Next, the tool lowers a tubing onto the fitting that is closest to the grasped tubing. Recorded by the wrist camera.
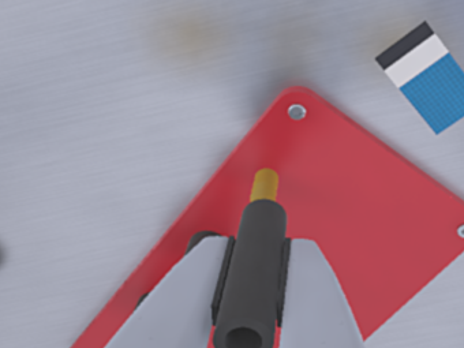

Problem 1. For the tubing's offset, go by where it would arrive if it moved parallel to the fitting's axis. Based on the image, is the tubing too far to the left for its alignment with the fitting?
No

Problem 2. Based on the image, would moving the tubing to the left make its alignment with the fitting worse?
No

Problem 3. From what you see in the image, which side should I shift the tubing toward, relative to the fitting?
The left

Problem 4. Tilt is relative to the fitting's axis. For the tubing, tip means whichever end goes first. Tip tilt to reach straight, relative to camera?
2° toward the camera.

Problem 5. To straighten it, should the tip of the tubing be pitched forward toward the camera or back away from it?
The tip should be pitched forward toward the camera.
